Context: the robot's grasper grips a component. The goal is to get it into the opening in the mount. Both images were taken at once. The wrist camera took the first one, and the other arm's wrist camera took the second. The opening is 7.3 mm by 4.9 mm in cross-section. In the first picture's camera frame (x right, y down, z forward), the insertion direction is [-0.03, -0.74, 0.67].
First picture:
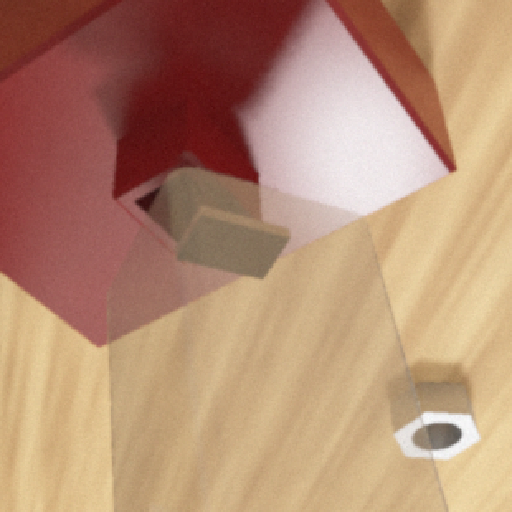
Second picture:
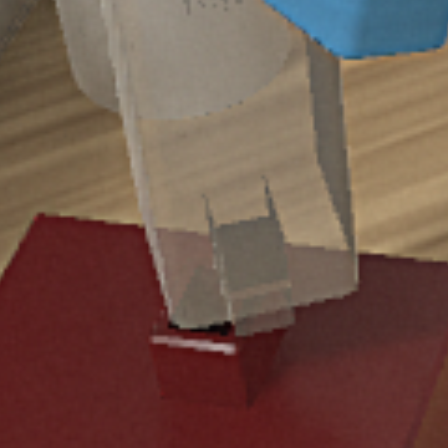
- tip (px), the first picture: (225, 199)
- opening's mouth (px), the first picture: (188, 215)
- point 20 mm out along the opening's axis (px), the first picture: (184, 431)
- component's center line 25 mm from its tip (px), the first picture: (269, 487)
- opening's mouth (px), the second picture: (212, 299)
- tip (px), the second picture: (255, 300)
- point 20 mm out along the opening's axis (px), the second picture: (169, 95)
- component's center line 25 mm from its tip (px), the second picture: (221, 53)
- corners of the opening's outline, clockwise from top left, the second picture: (197, 265), (257, 272), (227, 336), (166, 328)
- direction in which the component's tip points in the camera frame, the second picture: [-0.02, 0.64, 0.77]
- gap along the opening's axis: 0.5 mm
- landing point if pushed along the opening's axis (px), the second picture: (256, 304)
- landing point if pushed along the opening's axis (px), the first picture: (225, 194)
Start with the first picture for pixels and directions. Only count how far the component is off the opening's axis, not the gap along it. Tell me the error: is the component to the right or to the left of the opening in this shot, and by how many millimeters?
To the right, 2.8 millimeters
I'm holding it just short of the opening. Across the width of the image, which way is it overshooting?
To the right.
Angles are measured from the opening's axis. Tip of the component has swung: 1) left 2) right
1
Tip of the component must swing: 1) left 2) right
2
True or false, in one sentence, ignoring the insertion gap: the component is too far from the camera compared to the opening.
False, it is not too far from the camera.
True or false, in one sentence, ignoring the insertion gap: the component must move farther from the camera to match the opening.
True, it must move farther from the camera.
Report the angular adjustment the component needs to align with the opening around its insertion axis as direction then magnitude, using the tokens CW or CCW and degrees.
CW 30
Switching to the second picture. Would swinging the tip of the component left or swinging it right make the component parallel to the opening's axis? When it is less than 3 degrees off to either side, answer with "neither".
neither
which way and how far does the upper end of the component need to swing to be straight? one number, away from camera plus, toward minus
+5°
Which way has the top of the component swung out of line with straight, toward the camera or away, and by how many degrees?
Toward the camera, 5°
